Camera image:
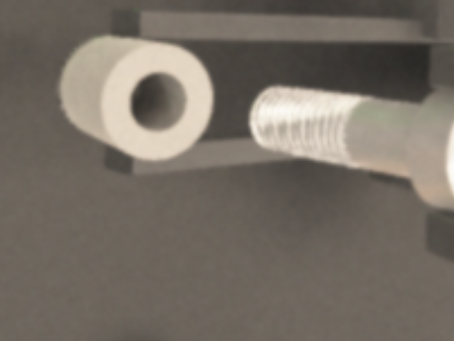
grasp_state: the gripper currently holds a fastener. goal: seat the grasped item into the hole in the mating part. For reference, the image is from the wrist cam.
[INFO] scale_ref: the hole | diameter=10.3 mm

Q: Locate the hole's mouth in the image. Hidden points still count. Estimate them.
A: (158, 101)
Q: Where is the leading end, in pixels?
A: (274, 117)
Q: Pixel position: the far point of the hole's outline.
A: (185, 109)
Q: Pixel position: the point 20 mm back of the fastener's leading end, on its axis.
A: (362, 132)
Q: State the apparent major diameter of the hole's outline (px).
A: 61
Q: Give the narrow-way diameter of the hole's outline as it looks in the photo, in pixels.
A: 56
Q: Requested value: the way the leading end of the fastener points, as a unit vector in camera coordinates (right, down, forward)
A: [-0.66, 0.00, 0.76]
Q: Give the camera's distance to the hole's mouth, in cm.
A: 16.8 cm
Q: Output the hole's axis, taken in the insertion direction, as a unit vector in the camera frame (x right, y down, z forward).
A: [-0.49, -0.01, 0.87]
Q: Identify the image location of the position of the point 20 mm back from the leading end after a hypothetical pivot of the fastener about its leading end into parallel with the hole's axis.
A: (339, 135)
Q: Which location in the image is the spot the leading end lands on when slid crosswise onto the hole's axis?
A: (208, 117)
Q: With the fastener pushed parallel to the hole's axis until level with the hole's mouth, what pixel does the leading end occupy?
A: (218, 102)
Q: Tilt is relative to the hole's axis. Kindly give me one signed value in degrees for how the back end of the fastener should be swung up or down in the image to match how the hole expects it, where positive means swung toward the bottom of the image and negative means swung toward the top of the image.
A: +4°
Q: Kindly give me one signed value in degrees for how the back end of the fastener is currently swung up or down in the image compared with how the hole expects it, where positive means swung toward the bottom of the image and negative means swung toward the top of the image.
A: -4°
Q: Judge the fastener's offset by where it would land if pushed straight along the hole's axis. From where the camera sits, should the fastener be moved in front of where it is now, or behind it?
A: in front
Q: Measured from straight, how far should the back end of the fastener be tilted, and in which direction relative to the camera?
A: 11°, toward the camera
